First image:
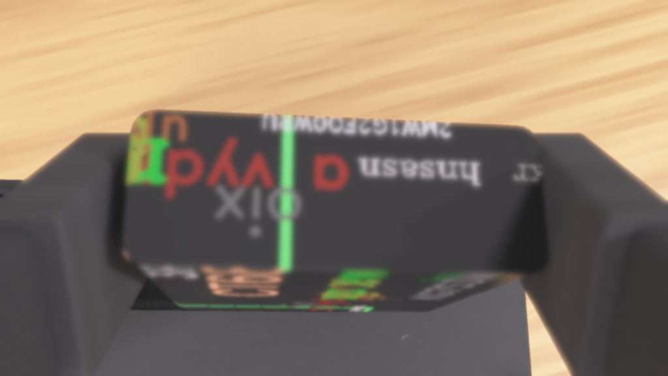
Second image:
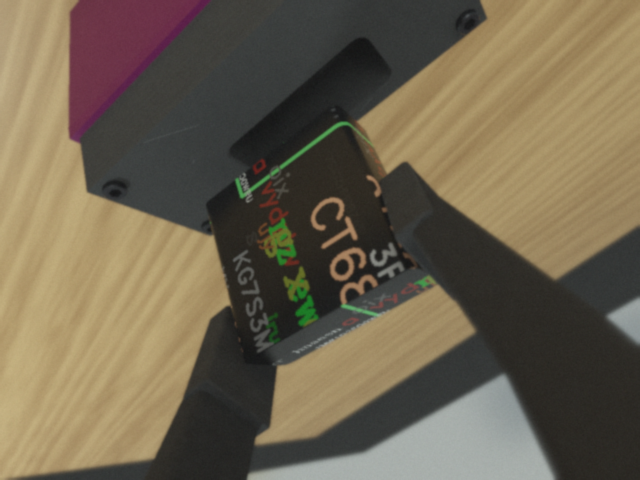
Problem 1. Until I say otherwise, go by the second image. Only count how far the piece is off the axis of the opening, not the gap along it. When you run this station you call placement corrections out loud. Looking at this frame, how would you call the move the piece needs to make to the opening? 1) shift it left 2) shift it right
2
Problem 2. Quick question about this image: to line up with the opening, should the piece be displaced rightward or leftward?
It should be displaced rightward.
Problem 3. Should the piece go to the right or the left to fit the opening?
It should go to the right.
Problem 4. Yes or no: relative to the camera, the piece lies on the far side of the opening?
Yes
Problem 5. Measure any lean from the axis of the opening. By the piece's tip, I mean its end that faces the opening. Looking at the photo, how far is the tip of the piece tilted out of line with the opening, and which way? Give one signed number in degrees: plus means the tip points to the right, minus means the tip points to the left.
2°
